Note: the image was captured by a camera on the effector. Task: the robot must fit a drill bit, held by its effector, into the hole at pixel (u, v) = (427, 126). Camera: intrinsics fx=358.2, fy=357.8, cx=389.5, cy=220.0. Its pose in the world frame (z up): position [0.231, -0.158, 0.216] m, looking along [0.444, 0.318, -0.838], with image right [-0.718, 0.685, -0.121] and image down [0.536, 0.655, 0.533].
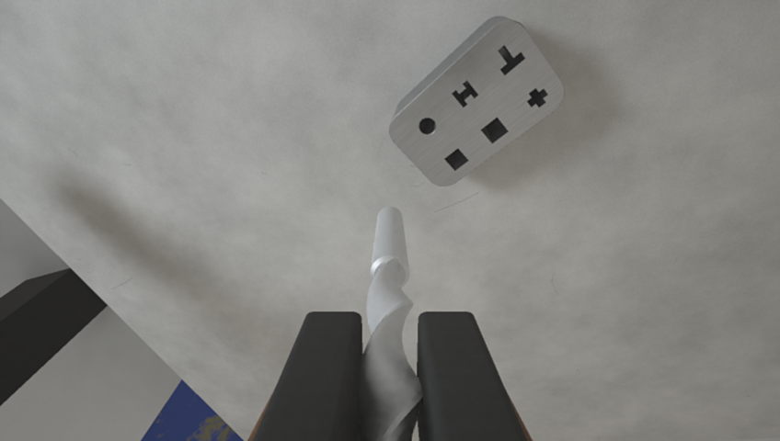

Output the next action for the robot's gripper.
Tilt the drill bit's tail end 5 deg left and 17 deg away from the camera, pivoting on its leading end. Move the drill bit 8.5 mm right and 4.7 mm toward the camera. Then slide it straight in.
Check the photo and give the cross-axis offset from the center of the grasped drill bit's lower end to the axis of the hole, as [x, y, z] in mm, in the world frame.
[-9.1, 3.6, 0.0]
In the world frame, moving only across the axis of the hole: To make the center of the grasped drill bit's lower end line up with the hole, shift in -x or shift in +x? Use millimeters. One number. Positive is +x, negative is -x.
-9.1
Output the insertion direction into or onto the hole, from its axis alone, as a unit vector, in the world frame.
[0.00, 0.00, -1.00]
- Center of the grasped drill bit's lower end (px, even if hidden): (389,217)
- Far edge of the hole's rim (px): (425,134)
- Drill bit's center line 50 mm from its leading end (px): (389,287)
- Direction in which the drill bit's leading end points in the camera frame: [0.00, -0.27, 0.96]
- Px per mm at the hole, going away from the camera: 1.9
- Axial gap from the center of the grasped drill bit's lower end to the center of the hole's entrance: 84.5 mm
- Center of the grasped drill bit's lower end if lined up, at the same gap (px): (418,209)
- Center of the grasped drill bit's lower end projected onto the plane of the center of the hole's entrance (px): (409,132)
